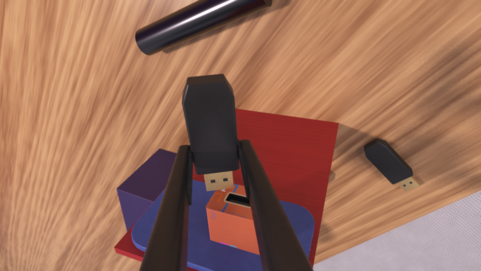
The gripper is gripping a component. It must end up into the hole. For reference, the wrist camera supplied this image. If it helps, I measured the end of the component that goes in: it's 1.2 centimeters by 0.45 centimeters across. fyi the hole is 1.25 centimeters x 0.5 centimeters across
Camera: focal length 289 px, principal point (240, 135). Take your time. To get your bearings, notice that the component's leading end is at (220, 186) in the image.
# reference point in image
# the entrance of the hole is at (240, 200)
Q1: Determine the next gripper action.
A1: Tilt the component's back end 4° farther from the camera, pivoting on its tip. Roll it 27° clockwise, as seen from its back end. Shift the component 8.5 mm right and 2.2 mm closer to the camera. Then push it straight in.
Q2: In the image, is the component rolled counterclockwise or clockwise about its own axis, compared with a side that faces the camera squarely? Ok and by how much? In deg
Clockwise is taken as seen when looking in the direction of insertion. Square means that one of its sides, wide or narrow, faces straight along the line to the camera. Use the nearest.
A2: 2° clockwise
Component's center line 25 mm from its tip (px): (214, 140)
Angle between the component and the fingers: 86°
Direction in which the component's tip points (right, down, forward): [0.05, 0.81, 0.58]
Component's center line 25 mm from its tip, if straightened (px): (215, 138)
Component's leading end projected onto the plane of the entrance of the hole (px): (221, 198)
